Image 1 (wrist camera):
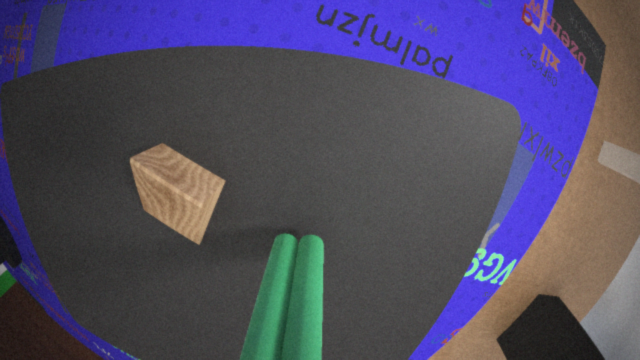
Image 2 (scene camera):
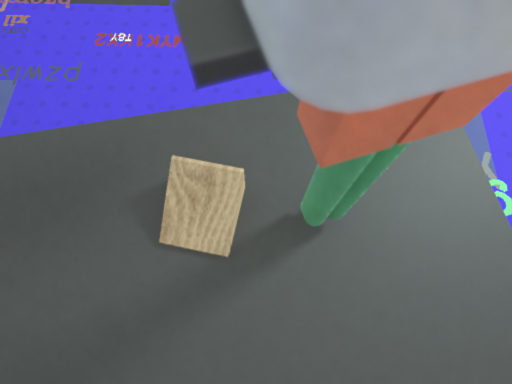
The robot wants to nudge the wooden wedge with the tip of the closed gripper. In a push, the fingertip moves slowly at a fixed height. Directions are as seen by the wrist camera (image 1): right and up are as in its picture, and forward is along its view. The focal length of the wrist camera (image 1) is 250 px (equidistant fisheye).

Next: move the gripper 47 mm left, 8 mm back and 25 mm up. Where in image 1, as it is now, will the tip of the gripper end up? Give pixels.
(194, 194)

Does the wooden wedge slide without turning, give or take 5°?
No
